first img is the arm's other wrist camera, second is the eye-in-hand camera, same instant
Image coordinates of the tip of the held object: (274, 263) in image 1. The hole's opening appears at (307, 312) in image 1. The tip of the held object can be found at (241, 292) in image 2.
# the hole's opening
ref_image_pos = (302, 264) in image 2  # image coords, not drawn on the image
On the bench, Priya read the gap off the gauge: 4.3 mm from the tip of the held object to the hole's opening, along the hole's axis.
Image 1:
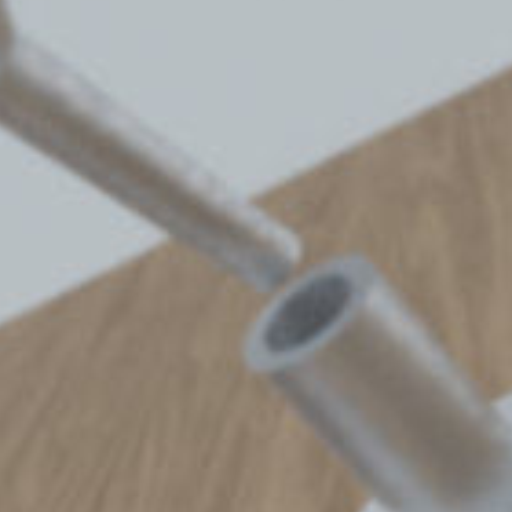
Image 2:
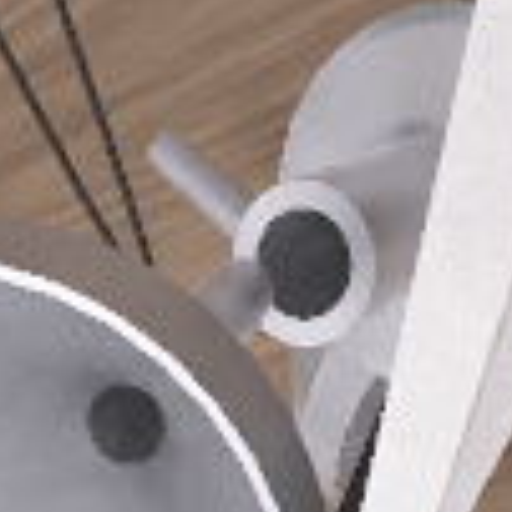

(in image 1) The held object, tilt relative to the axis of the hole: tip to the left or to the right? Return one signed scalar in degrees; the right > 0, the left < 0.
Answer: 11
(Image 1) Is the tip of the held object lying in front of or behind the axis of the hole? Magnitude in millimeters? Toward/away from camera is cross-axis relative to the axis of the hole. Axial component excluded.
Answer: behind, 5.4 mm
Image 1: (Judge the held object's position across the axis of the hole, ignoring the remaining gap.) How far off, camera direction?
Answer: 5.4 mm too far from the camera.
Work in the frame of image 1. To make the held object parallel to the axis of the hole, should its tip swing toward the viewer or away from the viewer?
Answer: toward
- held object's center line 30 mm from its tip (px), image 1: (68, 119)
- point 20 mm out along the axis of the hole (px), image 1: (189, 181)
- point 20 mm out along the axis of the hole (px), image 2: (209, 304)
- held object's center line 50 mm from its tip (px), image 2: (95, 461)
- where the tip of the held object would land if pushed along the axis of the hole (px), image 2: (260, 284)
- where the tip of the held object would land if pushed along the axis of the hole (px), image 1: (299, 290)
